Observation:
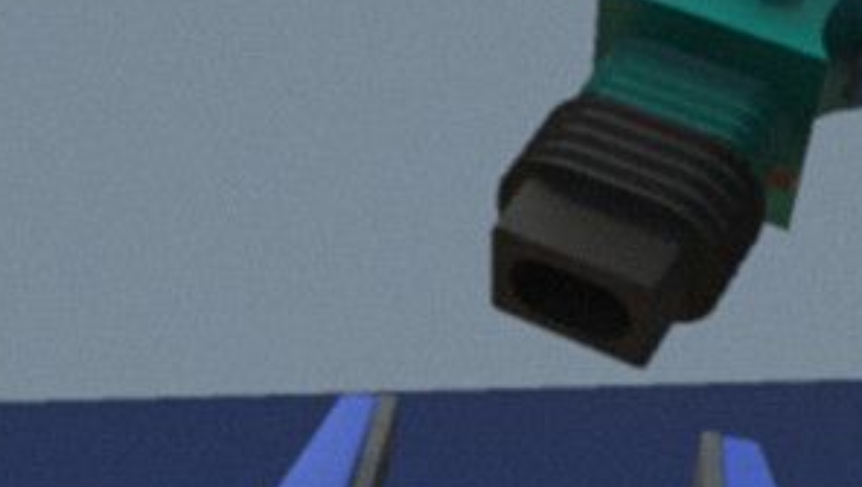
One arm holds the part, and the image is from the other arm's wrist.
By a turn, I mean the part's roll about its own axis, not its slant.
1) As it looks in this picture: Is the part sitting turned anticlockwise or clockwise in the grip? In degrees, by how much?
8° anticlockwise
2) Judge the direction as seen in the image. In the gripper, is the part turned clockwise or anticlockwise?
anticlockwise
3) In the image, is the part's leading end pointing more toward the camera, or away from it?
toward
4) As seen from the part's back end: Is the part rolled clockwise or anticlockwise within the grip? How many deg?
8° clockwise
